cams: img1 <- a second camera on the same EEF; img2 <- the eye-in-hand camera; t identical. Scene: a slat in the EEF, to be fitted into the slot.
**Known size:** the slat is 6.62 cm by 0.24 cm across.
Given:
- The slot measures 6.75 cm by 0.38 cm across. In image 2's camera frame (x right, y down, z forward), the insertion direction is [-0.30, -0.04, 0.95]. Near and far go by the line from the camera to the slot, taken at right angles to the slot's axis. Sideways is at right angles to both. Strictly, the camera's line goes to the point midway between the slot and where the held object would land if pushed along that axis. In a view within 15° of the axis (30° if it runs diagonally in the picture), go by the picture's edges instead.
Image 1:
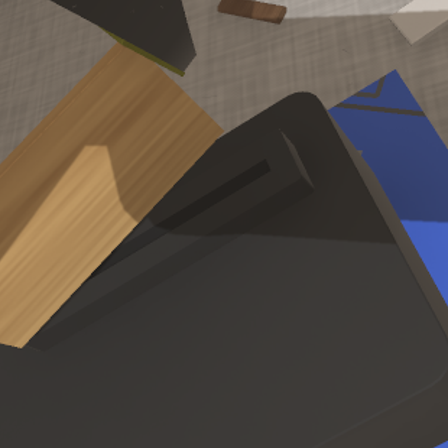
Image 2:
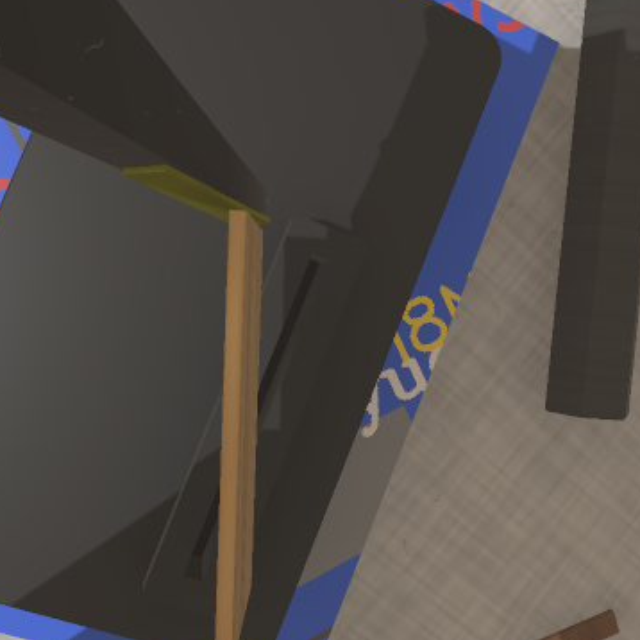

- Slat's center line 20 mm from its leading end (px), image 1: (71,207)

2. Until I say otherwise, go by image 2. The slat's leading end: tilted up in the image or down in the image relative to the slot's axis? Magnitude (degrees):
1° down

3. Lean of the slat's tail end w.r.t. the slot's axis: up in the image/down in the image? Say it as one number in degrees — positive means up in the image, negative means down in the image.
1
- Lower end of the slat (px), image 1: (122,235)
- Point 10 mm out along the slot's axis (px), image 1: (124,220)
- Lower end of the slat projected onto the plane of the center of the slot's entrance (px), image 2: (248,402)
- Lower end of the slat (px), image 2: (250,408)
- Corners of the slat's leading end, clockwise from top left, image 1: (217,126), (223,132), (23,346), (18,339)
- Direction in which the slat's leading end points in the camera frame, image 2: [-0.18, -0.02, 0.98]

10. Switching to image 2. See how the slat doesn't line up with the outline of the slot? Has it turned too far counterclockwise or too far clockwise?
counterclockwise

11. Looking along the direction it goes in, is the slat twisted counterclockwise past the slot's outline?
Yes.
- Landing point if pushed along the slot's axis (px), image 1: (144,249)
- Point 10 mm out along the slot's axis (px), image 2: (261,423)
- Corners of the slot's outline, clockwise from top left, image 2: (312,253), (330,260), (201,581), (182,576)
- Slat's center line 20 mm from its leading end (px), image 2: (242,422)
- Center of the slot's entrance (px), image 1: (148,236)
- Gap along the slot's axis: 9 mm

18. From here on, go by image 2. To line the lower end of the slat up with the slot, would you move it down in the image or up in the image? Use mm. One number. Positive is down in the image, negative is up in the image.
3

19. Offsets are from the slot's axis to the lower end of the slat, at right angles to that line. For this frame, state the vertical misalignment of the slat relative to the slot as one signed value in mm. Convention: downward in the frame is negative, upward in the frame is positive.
+3 mm
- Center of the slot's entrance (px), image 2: (257,415)

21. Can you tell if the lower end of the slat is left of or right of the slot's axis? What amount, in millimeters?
2 mm left

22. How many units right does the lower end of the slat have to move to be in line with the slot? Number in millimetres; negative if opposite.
2

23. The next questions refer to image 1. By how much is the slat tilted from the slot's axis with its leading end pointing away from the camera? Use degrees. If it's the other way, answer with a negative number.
7
